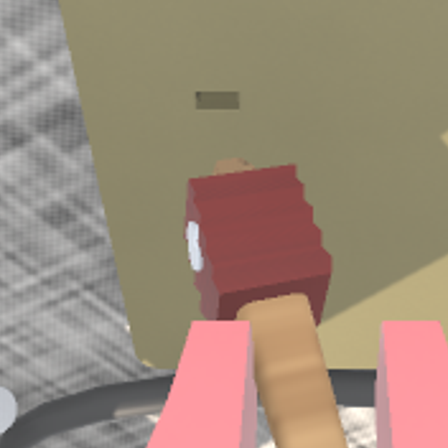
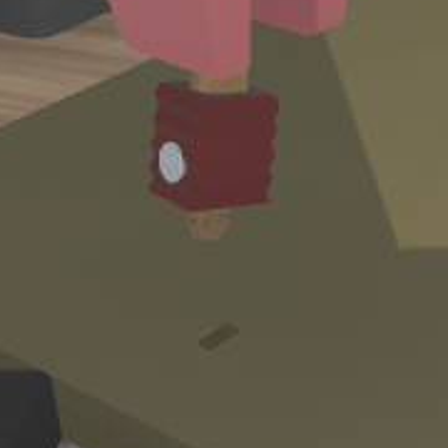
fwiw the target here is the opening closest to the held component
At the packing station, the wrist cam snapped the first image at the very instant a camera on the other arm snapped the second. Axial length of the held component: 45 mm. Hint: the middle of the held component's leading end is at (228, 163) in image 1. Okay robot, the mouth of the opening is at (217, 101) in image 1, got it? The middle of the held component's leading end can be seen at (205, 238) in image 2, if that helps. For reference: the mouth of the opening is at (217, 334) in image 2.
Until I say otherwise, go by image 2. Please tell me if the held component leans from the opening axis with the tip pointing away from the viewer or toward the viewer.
toward

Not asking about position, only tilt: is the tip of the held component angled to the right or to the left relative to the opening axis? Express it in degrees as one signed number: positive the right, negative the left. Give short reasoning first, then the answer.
Tip at (205, 238)
10 mm back along its center line: (212, 155)
If it were straight, that would be at (191, 161)
The difference has a component of 22.8 px to the right
At about 9.08 px/mm, that's 22.8 / 9.08 = 2.5 mm
Its tail end leans asin(2.5 / 10) = 14° that way, so its tip points to the left
Answer: -14

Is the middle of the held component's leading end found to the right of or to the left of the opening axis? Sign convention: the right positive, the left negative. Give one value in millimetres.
0.7

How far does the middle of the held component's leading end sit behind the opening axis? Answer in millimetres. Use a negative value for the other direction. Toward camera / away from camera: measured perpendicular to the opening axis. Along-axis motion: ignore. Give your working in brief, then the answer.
Image 2: tip at (205, 238), opening at (217, 334)
Image 1: tip at (228, 163), opening at (217, 101)
Let g be the gap along the axis, d the offset away from image 2's camera, and s the offset to the right in image 2
s ≈ 0.7 mm
In image 2 it looks 11.2 mm out along the axis: 0.84 g + 0.55 d = 11.2
In image 1 it looks 6.1 mm out along the axis: 0.69 g - 0.63 d + 0.34 s = 6.1
Solving: g = 11.3 mm, d = 3.1 mm
Answer: 3.1
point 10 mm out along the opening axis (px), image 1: (208, 166)
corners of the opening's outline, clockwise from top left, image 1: (195, 92), (237, 92), (239, 110), (197, 110)
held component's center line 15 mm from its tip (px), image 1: (264, 285)
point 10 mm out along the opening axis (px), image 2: (204, 262)
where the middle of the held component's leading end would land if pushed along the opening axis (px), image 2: (220, 319)
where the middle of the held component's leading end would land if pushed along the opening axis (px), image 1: (237, 89)
